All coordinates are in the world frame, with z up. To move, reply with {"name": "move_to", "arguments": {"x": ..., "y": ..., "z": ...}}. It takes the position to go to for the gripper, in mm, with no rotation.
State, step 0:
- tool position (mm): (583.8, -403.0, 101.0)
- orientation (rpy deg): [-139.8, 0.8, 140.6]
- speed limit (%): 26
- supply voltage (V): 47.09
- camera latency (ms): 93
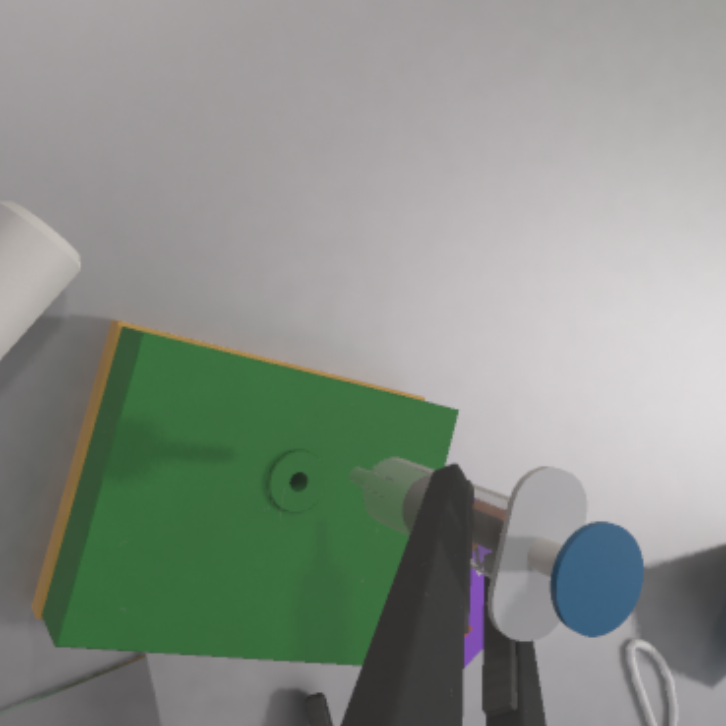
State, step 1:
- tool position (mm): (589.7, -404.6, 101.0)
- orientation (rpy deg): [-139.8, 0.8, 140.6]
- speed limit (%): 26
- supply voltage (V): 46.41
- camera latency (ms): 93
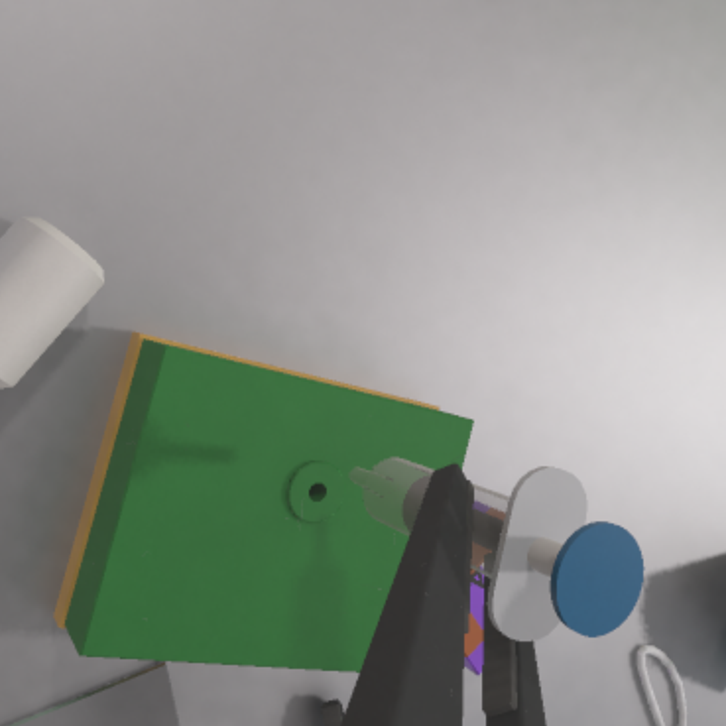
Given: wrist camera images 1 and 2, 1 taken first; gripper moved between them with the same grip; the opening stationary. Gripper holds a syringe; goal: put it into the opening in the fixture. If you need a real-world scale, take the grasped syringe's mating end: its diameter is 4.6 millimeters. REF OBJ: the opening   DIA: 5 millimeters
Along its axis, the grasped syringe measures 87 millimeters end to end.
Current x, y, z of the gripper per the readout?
(589.7, -404.6, 101.0)
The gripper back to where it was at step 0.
{"name": "move_to", "arguments": {"x": 583.8, "y": -403.0, "z": 101.0}}
